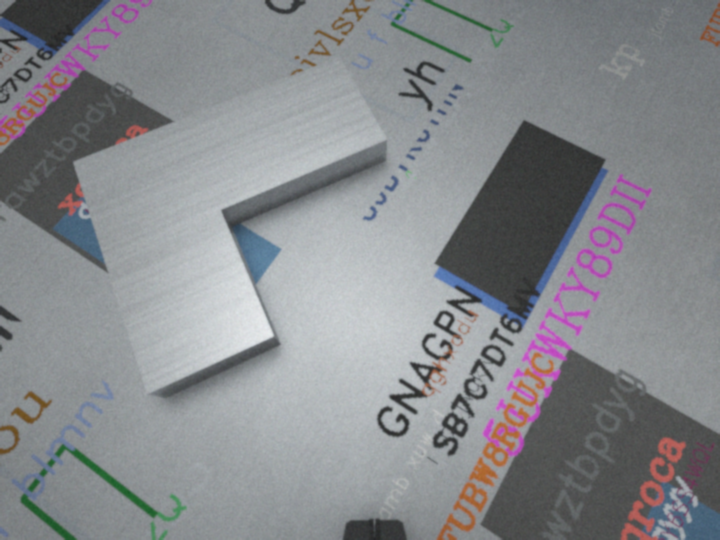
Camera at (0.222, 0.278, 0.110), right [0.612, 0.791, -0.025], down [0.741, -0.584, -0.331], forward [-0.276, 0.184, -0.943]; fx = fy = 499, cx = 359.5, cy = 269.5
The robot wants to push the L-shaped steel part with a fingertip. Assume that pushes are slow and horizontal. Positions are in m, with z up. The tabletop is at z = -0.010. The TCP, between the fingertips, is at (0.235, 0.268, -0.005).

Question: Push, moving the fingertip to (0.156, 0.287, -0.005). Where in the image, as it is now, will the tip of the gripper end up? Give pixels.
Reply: (239, 206)

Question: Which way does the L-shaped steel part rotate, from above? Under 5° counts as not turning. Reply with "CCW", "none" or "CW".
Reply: none

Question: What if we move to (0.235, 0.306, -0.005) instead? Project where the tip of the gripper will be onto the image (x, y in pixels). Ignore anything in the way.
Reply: (509, 411)

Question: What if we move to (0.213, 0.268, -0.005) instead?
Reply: (311, 437)
